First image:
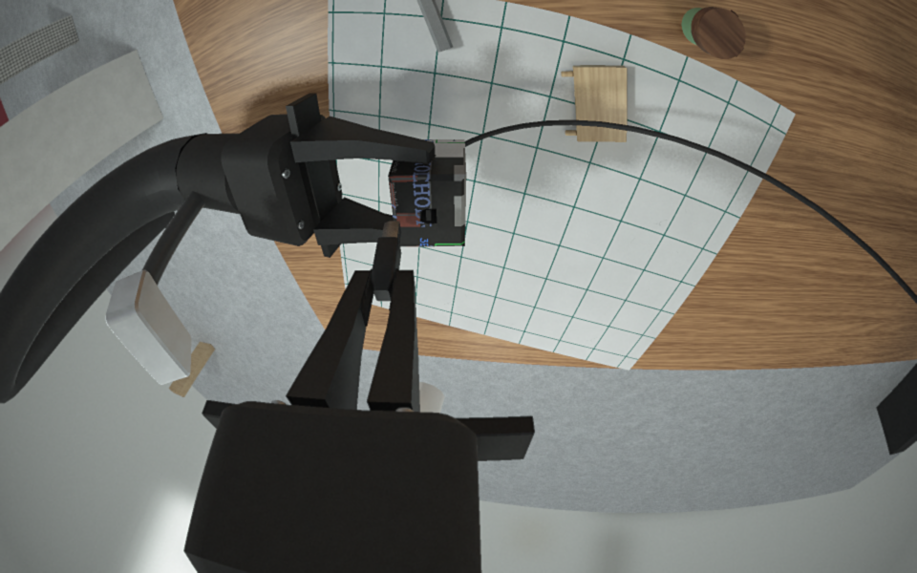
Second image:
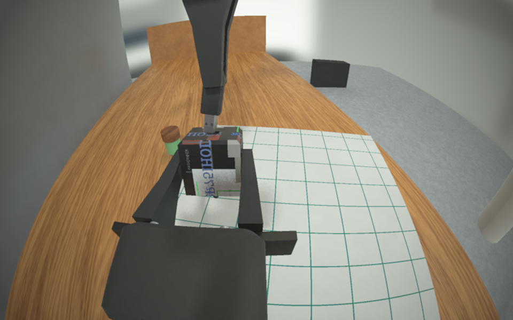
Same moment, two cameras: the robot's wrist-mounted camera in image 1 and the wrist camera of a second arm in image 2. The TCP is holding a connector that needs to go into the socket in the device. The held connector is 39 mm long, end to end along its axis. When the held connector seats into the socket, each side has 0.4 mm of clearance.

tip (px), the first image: (392, 226)
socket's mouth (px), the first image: (428, 216)
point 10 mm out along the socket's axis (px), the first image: (427, 228)
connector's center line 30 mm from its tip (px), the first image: (384, 277)
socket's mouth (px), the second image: (213, 132)
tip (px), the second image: (209, 131)
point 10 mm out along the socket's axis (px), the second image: (212, 119)
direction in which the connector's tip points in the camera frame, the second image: [-0.16, 0.89, 0.43]
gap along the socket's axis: 6.6 mm
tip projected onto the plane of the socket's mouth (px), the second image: (210, 140)
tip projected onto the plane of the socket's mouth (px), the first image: (394, 218)
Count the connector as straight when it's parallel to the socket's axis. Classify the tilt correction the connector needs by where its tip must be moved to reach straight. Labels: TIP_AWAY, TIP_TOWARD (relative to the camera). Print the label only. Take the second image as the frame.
TIP_TOWARD
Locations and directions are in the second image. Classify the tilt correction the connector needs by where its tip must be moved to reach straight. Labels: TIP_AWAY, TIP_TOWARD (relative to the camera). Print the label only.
TIP_TOWARD
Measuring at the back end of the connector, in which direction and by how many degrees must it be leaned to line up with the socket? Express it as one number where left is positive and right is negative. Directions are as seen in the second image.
+8°
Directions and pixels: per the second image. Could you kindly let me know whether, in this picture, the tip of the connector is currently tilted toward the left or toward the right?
The tip is tilted toward the left.
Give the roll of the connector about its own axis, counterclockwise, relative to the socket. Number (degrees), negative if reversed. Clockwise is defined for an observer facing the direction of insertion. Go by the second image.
0
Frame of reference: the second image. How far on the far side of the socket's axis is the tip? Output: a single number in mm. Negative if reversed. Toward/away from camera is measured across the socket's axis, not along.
-16.3
